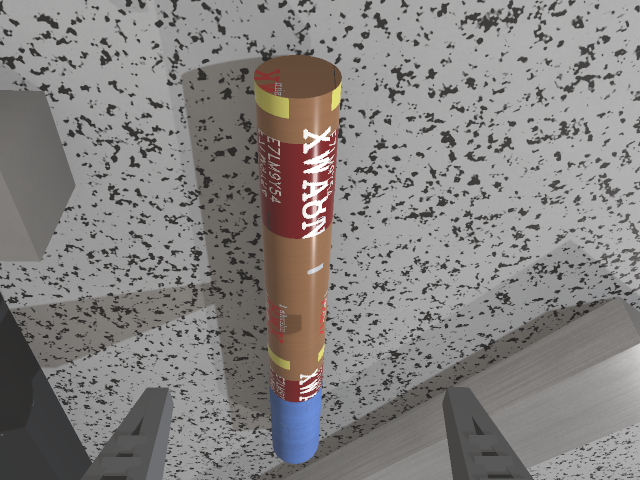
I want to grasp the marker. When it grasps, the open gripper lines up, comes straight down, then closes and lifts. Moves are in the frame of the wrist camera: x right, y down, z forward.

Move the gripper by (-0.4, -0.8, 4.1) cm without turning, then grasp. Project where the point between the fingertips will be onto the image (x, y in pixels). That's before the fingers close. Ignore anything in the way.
(295, 325)

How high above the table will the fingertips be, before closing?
0.7 cm

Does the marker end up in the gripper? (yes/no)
yes

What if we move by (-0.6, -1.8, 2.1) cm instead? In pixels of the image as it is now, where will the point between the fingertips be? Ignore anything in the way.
(284, 295)

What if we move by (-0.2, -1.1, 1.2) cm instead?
(301, 330)

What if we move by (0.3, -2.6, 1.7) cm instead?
(323, 264)

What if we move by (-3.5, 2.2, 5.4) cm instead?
(193, 419)

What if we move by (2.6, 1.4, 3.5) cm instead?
(411, 410)

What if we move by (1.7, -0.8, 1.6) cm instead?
(384, 342)
